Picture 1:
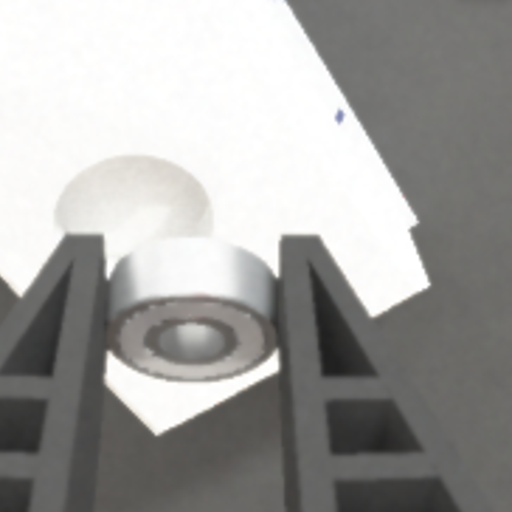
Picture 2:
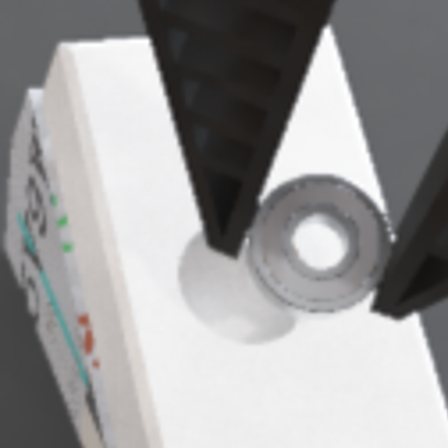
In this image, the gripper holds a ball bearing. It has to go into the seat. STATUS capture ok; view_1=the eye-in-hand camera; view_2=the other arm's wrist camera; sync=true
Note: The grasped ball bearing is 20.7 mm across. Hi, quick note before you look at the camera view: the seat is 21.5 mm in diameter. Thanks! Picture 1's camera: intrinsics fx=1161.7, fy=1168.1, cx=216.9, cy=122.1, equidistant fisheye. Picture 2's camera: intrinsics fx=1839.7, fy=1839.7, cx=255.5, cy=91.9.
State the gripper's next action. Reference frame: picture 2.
Tilt the ball bearing's back end 11° right and 17° up in the image, pivoting on its leading end. Shift the ball bearing 6.6 mm left and 1.5 mm up in the image. Then guide it straight in.
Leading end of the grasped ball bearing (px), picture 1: (192, 288)
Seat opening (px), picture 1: (133, 224)
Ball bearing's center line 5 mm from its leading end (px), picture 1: (192, 323)
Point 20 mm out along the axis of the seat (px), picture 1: (138, 318)
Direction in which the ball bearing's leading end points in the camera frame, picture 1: [0.00, -0.74, 0.67]
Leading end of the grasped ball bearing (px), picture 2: (315, 250)
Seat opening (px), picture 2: (245, 280)
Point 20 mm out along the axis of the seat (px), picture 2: (280, 222)
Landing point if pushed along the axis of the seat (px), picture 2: (286, 294)
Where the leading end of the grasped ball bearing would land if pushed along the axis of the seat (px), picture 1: (184, 217)
